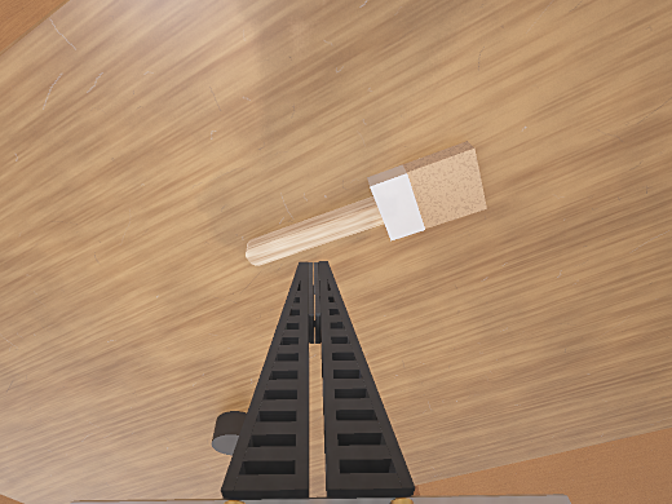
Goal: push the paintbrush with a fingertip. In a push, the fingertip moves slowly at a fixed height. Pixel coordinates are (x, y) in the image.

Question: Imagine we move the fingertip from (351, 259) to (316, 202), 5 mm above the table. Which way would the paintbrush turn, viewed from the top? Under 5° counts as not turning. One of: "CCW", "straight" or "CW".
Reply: CW
